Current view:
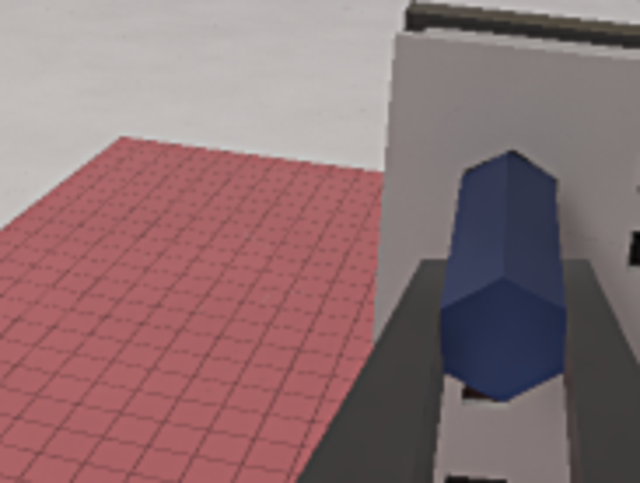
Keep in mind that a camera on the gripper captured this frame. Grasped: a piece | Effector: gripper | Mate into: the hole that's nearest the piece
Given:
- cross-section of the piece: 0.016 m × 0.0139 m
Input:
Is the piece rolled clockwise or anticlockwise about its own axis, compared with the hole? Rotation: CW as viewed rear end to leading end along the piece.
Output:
anticlockwise
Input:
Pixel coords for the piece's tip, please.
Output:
[507, 201]
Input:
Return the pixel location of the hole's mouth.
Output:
[508, 200]
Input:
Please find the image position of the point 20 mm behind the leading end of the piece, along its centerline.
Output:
[506, 254]
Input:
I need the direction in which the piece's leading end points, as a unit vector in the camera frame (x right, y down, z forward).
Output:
[0.00, -0.25, 0.97]
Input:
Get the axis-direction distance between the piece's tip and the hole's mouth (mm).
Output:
0.2 mm
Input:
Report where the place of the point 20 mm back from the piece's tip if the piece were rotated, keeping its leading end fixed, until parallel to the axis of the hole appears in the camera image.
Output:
[506, 255]
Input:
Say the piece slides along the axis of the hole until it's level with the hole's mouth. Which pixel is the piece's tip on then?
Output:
[507, 201]
